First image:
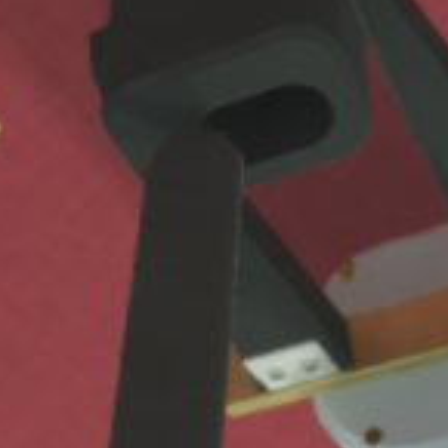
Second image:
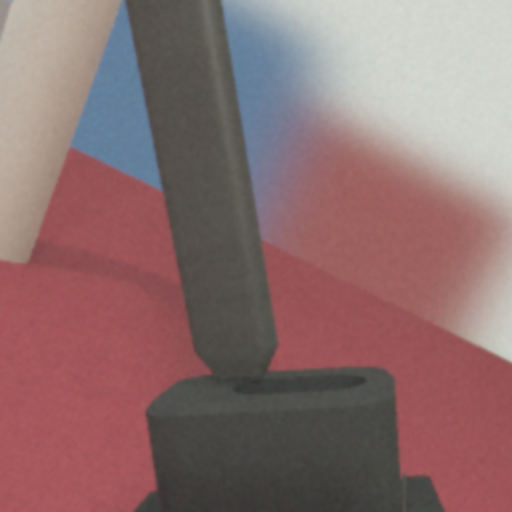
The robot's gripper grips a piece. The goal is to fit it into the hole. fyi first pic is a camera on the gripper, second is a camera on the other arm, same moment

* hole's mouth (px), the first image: (266, 127)
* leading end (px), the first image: (198, 139)
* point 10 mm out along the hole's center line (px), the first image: (267, 179)
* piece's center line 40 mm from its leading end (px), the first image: (172, 383)
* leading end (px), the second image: (241, 375)
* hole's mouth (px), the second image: (300, 384)
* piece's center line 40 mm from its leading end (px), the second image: (186, 74)
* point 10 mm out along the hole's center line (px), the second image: (293, 313)
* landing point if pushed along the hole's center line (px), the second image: (242, 383)
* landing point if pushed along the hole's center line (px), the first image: (198, 132)

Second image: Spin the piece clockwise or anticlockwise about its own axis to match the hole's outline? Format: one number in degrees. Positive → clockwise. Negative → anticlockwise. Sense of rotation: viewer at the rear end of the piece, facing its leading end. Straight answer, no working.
-16

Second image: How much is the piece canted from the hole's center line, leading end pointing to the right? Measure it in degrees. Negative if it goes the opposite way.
4

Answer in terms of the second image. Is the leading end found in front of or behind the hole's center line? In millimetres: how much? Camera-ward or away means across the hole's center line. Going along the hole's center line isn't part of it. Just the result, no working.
behind, 4.1 mm

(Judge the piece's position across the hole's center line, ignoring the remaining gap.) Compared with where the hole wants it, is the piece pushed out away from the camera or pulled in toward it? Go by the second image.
Pushed out

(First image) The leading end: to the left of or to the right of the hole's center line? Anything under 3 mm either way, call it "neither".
left

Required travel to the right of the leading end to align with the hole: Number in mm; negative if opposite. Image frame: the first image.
8.8
